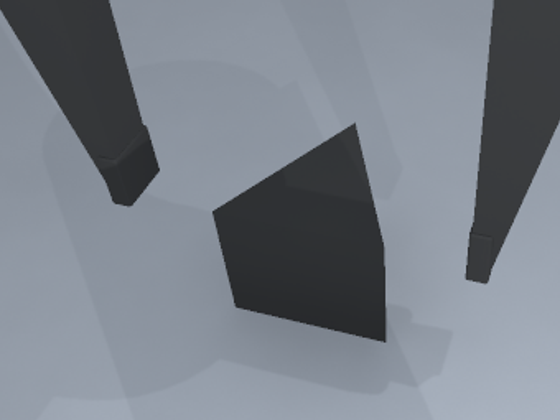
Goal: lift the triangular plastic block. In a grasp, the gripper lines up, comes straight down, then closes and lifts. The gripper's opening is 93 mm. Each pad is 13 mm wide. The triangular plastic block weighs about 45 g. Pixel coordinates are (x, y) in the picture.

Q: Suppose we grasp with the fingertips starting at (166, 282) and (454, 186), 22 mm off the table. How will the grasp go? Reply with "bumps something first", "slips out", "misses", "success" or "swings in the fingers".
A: success
